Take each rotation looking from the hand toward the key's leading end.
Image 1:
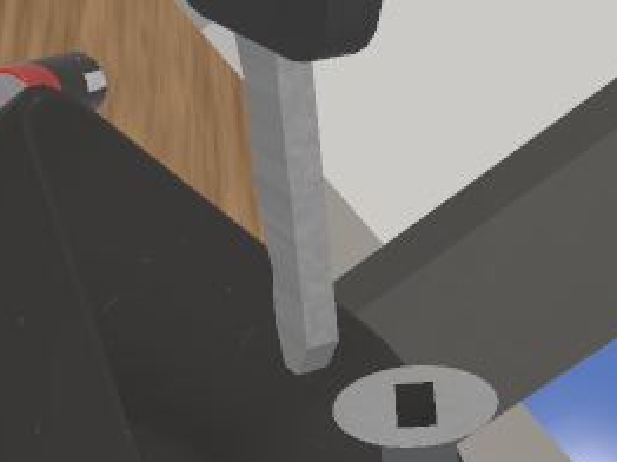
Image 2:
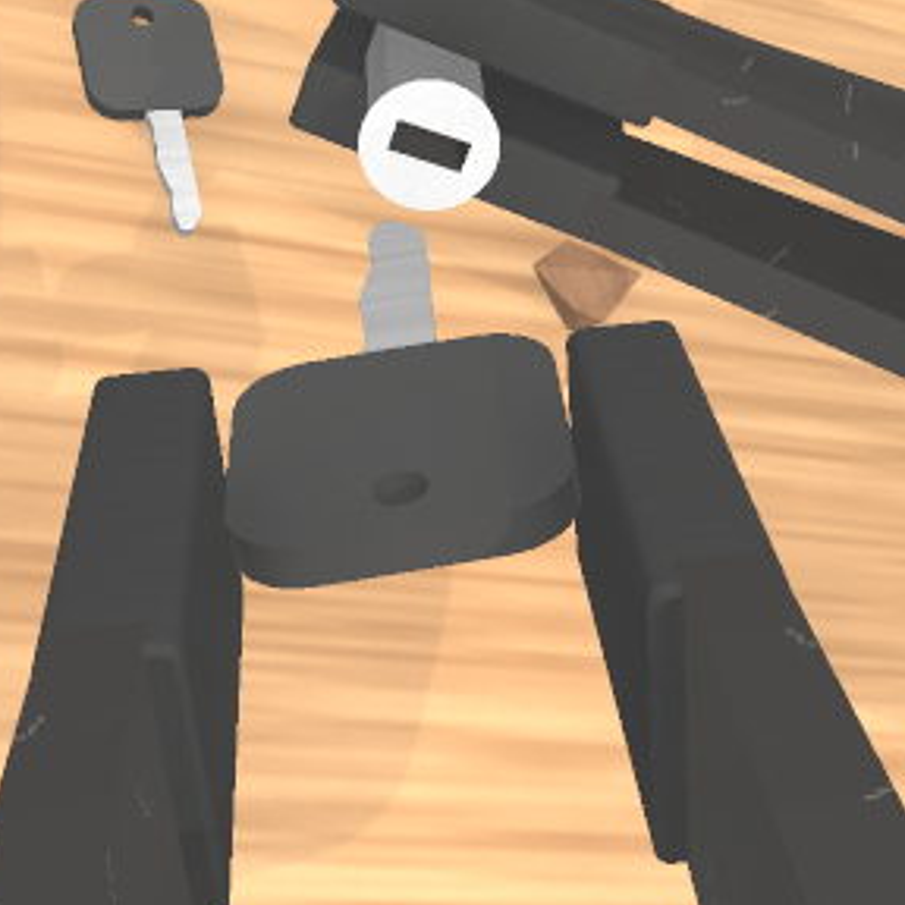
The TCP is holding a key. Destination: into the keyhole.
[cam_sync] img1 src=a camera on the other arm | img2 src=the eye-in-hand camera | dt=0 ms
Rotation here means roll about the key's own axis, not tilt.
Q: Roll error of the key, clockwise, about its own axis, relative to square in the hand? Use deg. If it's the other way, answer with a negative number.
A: -4.7

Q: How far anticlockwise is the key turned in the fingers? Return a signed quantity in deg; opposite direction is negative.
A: 4.7
